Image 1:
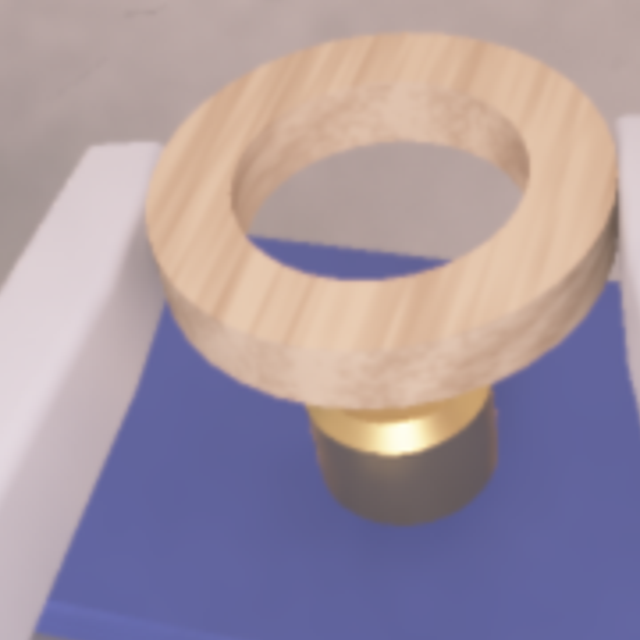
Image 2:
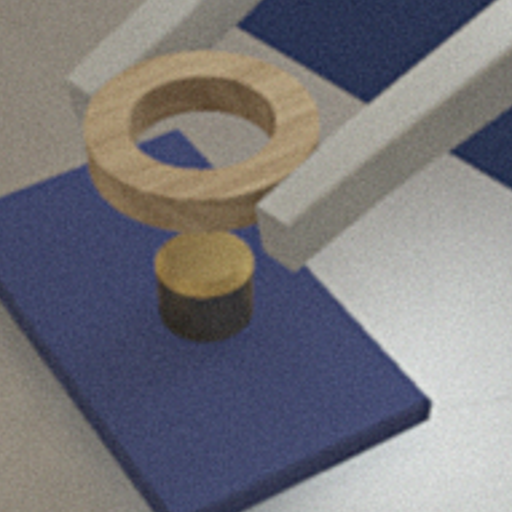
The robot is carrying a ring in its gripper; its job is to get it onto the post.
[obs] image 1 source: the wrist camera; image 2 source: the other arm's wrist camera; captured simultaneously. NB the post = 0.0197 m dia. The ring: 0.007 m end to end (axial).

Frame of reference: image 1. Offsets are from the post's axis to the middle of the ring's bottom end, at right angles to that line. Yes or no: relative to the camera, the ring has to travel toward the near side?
No
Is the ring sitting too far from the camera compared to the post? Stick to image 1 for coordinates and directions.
No
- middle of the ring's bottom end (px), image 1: (388, 235)
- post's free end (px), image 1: (394, 365)
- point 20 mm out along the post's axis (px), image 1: (372, 223)
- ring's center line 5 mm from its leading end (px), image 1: (382, 194)
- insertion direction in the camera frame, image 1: [0.04, 0.66, 0.75]
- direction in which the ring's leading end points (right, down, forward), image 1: [0.04, 0.66, 0.75]
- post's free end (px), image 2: (203, 254)
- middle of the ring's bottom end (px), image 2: (203, 156)
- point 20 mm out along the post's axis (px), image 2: (200, 169)
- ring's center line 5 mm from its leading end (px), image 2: (202, 133)
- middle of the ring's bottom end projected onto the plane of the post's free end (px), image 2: (206, 244)
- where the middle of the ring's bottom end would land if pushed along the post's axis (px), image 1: (410, 382)
